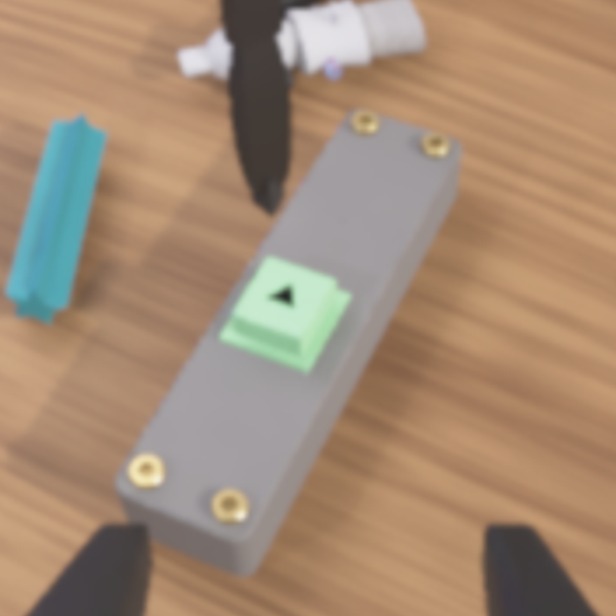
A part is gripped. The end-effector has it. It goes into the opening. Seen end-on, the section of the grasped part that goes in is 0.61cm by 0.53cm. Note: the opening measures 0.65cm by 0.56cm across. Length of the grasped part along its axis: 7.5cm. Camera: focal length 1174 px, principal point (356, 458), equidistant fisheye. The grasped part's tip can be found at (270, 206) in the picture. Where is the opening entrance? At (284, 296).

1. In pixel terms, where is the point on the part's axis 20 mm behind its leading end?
(261, 116)
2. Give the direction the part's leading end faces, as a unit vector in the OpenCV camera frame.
[0.02, 0.58, 0.81]
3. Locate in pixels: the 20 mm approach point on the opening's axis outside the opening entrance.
(279, 228)
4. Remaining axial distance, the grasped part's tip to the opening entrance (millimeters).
26.2 mm
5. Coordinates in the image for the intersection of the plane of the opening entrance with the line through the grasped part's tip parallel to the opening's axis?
(276, 297)
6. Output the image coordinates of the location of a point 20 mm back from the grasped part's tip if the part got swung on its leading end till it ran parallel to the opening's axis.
(264, 124)
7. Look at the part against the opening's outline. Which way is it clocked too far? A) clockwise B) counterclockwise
A
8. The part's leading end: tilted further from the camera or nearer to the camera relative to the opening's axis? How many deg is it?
5.9° nearer
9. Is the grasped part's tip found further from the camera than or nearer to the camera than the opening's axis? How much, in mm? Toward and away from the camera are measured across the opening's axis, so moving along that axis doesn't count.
0.3 mm nearer
